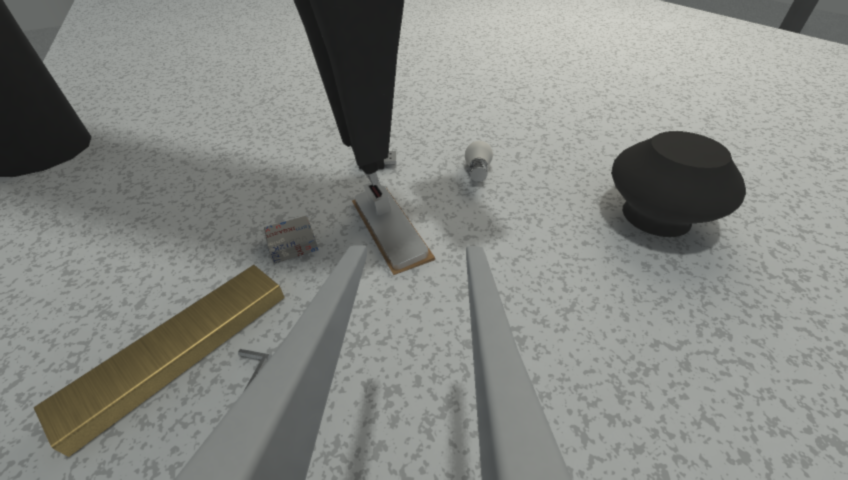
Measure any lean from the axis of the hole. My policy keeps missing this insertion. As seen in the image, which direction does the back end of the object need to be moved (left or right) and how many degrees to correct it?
Right, 5 degrees
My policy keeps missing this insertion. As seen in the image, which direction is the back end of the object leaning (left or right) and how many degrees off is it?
Left, 5 degrees
